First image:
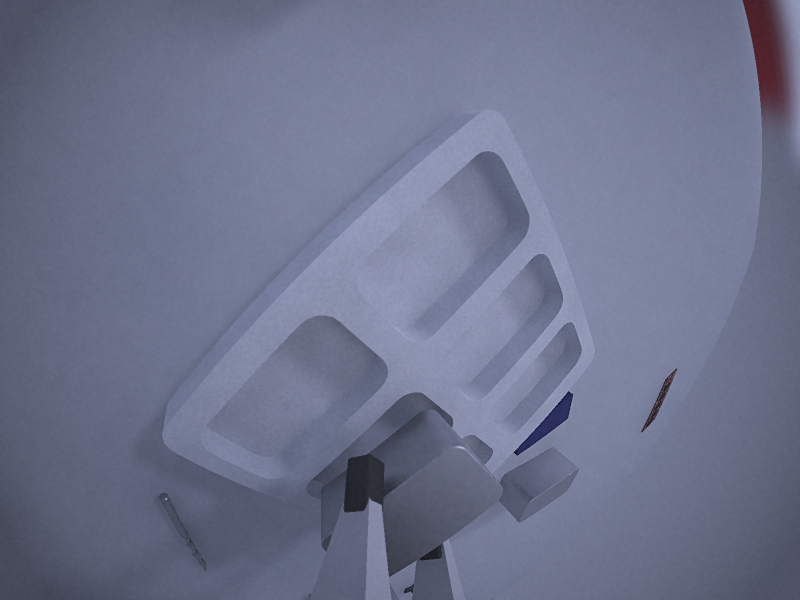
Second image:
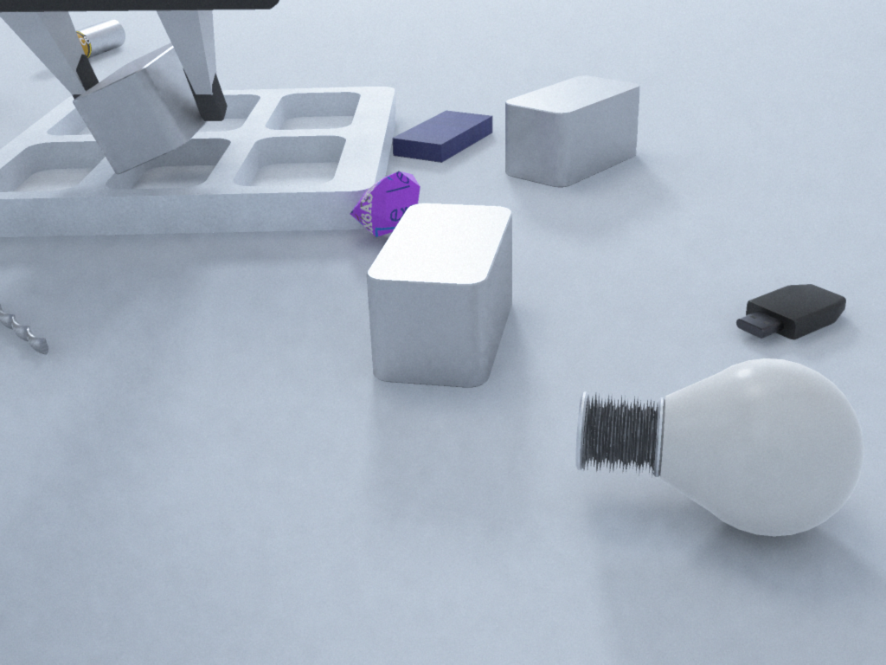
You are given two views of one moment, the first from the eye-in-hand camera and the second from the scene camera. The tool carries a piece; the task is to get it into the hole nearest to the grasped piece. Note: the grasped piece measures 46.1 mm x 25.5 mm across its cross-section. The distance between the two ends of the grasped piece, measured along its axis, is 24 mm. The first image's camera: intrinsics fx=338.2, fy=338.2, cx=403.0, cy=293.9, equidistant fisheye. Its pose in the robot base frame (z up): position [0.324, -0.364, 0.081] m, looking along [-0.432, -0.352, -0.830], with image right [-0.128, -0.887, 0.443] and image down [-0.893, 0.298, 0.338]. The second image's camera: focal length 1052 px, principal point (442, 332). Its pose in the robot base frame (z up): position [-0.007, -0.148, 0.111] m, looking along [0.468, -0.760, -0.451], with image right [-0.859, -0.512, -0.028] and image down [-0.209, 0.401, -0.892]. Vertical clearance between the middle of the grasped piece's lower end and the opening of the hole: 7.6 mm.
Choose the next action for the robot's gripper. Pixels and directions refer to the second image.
Tilt the piece's rear end 22 degrees right and 7 degrees to the near side, pivoting on its leading end. Roll it 5 degrees counterclockwise, as seen from its rear end. Then push it straight in.
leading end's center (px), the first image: (396, 475)
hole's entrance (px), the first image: (382, 459)
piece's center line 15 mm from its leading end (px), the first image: (406, 503)
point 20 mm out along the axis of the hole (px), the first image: (410, 504)
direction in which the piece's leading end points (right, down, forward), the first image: [-0.20, -0.06, 0.98]
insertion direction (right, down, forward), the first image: [-0.44, -0.34, 0.83]
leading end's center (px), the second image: (173, 137)
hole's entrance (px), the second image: (171, 162)
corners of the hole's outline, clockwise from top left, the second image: (145, 139), (234, 137), (201, 187), (99, 189)
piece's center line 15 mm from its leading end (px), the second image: (148, 94)
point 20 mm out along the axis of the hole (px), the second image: (161, 99)
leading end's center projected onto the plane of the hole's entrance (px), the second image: (176, 161)
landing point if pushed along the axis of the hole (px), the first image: (386, 459)
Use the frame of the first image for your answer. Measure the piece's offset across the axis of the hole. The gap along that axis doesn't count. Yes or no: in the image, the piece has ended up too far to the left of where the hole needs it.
No
